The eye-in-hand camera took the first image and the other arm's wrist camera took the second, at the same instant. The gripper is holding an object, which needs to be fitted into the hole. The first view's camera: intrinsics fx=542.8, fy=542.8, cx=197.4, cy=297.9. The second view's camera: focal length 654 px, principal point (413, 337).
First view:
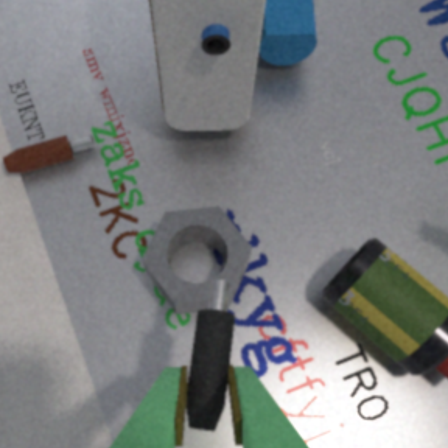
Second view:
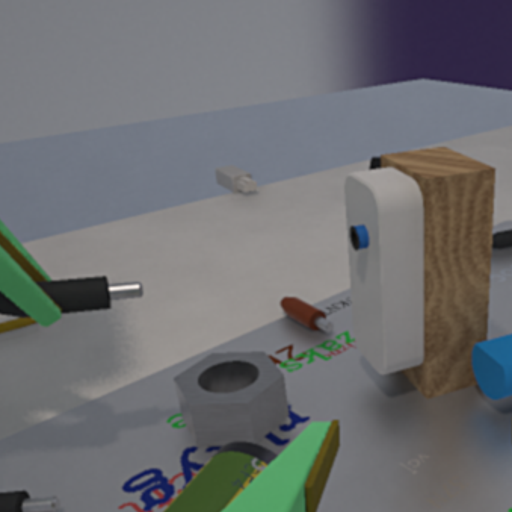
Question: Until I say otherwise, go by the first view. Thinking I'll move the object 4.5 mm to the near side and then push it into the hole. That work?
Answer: Not yet. Swing the object's back end 8 degrees right and 3 degrees to the far side, pivoting on its tip. Then make that move, and push it straight in.
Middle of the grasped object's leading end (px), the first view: (220, 279)
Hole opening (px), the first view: (215, 45)
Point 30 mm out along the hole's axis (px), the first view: (217, 126)
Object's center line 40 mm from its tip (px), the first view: (203, 413)
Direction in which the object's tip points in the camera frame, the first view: [0.13, -0.95, 0.29]
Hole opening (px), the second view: (354, 238)
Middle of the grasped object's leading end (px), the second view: (142, 289)
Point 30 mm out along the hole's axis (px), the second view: (279, 251)
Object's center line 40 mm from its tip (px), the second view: (12, 301)
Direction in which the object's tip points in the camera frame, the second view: [0.95, -0.12, 0.29]
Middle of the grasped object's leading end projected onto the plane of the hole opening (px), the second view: (355, 249)
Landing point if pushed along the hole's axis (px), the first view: (215, 54)
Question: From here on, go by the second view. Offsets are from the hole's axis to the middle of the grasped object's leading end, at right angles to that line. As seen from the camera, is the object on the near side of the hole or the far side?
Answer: far
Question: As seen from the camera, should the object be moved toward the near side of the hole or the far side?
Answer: near
